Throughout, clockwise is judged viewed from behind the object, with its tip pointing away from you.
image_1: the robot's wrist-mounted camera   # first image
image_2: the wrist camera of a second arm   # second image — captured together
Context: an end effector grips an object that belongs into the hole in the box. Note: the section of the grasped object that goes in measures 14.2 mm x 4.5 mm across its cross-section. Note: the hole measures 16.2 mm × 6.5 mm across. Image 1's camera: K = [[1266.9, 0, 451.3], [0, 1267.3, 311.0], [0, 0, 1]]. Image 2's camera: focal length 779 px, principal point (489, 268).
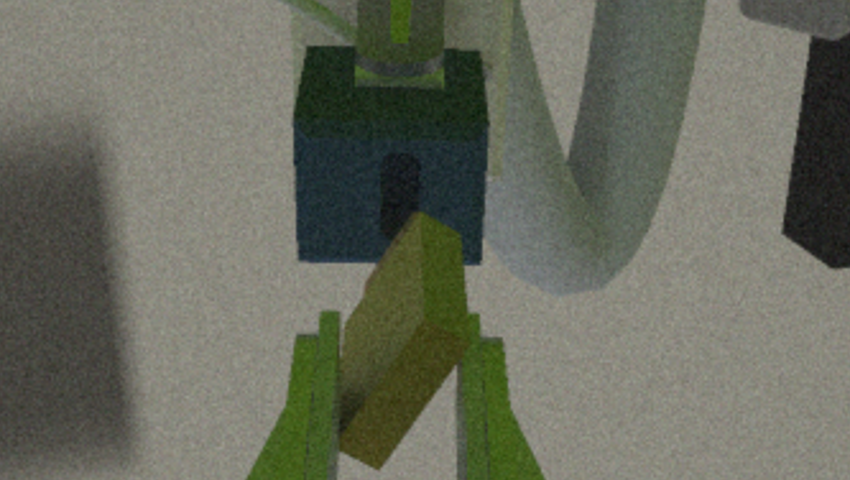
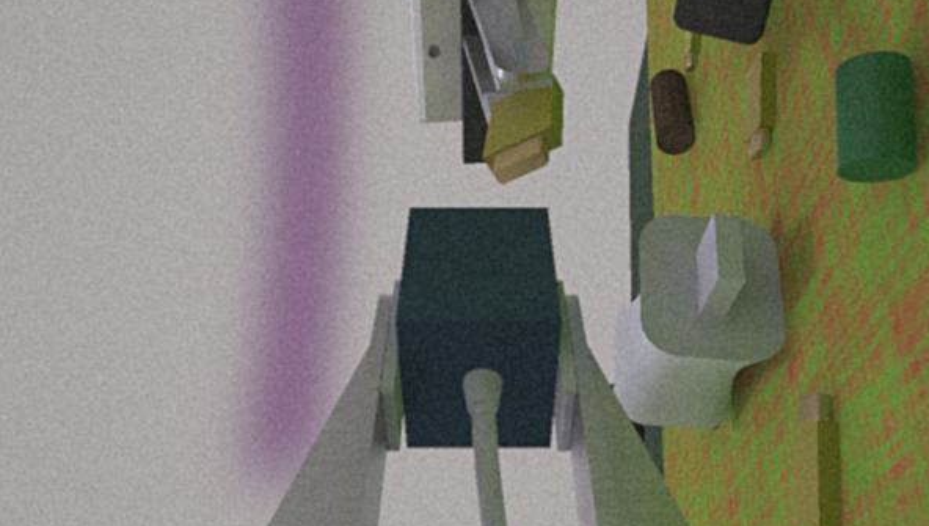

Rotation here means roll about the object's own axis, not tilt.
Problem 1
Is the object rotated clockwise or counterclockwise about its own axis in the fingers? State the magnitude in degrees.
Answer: Clockwise, 31 deg
